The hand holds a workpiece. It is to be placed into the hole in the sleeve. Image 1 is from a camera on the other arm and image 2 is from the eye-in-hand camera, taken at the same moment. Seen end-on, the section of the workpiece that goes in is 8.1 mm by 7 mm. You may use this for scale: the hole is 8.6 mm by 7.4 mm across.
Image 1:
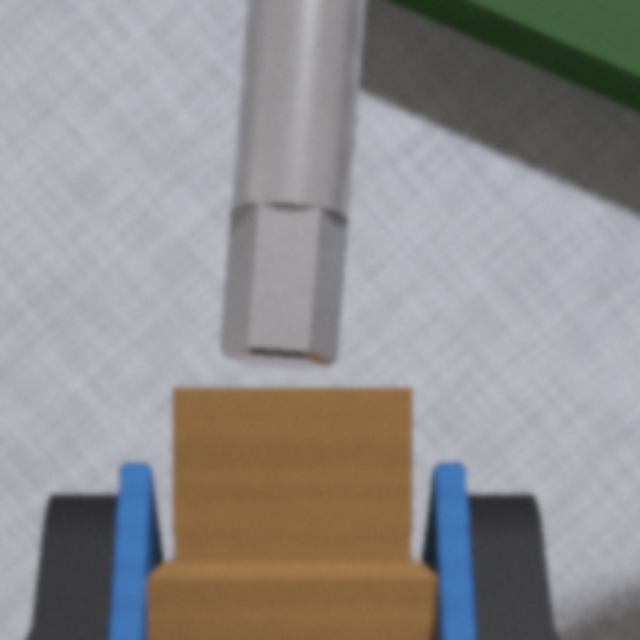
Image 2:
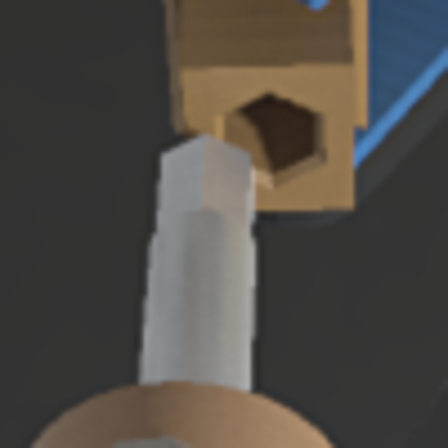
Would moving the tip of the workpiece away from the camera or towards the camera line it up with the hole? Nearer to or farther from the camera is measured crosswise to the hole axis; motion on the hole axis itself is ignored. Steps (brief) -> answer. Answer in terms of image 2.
Image 2: tip at x=208, y=172, hole at x=270, y=140
Image 1: tip at x=278, y=362, hole at x=292, y=393
Let g be the gap along the axis, d the offset away from image 2's camera, and s the offset to the right in image 2
s ≈ -5.0 mm
In image 2 it looks 2.3 mm out along the axis: 0.65 g + 0.76 d + 0.01 s = 2.3
In image 1 it looks 2.0 mm out along the axis: 1.0 g + 0.06 s = 2.0
Solving: g = 2.3 mm, d = 1.1 mm
Final answer: Towards
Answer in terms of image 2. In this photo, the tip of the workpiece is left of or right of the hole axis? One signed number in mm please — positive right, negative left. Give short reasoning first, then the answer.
Tip at x=208, y=172, hole at x=270, y=140
Gap along the axis ≈ 2.4 mm
Pushed straight in, it lands at x=208, y=152
Its miss has a component of 62.6 px left
Scale that way ≈ 12.51 px/mm
Offset = 62.6 / 12.51 = 5.0 mm
Final answer: -5.0
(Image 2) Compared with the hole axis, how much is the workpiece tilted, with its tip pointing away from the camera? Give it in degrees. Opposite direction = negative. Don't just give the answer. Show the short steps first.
If it were straight, the workpiece would be seen about 42° from end-on
It's seen about 37° from end-on
Its tail end leans 42 - 37 = 5° towards the camera, so its tip points away from the camera
Final answer: 5
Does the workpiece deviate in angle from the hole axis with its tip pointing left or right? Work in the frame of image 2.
Right
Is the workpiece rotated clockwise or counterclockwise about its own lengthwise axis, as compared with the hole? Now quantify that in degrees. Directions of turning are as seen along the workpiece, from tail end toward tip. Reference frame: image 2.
0°
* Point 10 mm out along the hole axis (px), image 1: x=292, y=237
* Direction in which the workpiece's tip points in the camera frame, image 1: [-0.08, 1.00, 0.04]
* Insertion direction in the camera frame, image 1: [0.00, 1.00, 0.09]
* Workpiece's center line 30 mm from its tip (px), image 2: x=192, y=427
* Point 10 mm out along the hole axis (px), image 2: x=272, y=227
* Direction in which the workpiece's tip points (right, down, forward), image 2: [0.00, -0.77, 0.64]
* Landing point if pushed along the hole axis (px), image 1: x=278, y=397
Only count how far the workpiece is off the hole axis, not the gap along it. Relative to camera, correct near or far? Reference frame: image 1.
Near
